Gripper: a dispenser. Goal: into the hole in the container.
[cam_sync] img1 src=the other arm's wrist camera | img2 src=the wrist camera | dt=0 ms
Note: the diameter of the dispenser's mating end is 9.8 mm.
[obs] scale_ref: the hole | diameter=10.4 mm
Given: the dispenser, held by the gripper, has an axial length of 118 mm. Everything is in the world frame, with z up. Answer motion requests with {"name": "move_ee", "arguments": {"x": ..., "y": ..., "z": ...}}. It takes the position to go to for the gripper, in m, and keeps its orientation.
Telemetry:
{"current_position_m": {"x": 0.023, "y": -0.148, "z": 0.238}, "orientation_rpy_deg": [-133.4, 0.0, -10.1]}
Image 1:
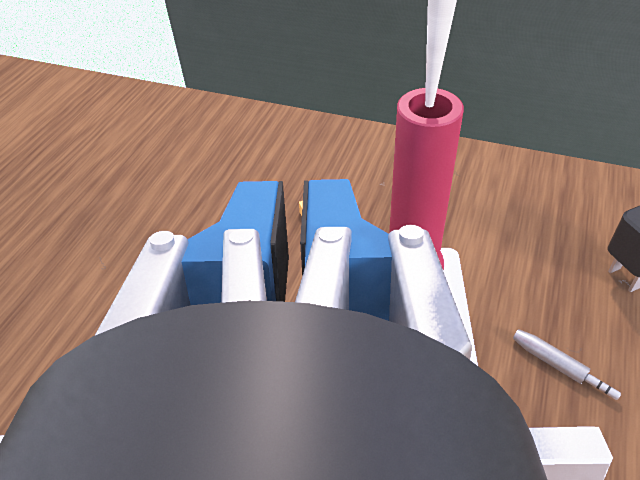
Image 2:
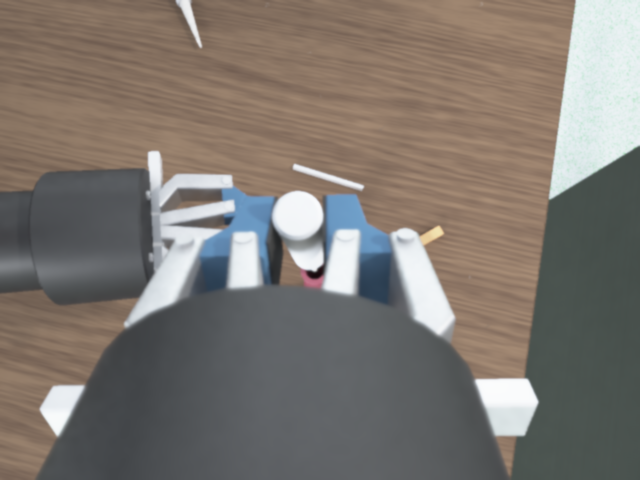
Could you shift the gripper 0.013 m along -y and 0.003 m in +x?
{"name": "move_ee", "arguments": {"x": 0.026, "y": -0.161, "z": 0.238}}
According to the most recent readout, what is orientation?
[-133.4, 0.0, -10.1]
